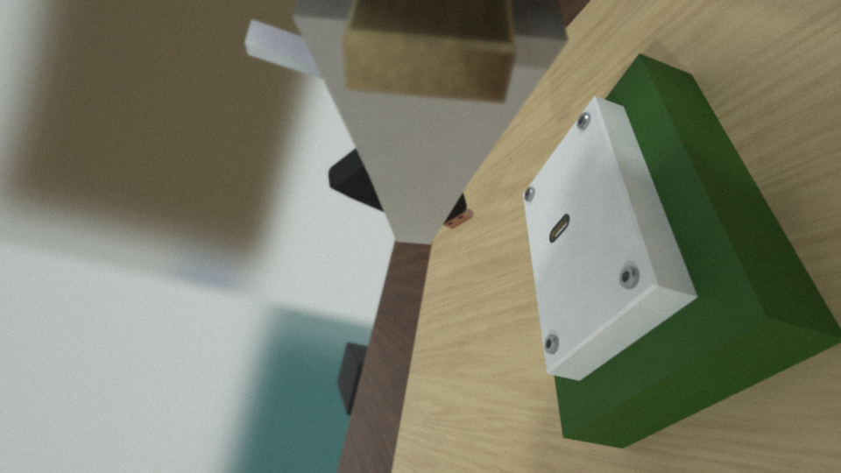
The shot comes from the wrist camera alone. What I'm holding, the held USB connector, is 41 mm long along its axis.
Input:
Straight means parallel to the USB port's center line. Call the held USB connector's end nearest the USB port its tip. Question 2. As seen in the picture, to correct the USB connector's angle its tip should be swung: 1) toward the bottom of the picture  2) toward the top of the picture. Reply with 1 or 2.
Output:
2
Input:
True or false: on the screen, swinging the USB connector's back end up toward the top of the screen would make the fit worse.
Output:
True
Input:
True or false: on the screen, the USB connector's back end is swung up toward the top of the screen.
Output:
True
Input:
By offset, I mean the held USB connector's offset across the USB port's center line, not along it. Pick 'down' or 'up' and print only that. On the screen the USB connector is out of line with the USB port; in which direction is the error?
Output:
down
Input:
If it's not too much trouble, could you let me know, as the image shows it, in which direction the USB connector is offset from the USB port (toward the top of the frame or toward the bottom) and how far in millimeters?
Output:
Toward the bottom of the frame, 5.1 mm
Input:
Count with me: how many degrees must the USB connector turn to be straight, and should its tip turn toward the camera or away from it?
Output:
32.7 degrees, toward the camera.
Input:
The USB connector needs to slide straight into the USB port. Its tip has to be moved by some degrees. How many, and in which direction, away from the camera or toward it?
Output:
32.7 degrees, toward the camera.
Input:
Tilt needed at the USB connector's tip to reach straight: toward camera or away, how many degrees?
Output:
Toward, 32.7°
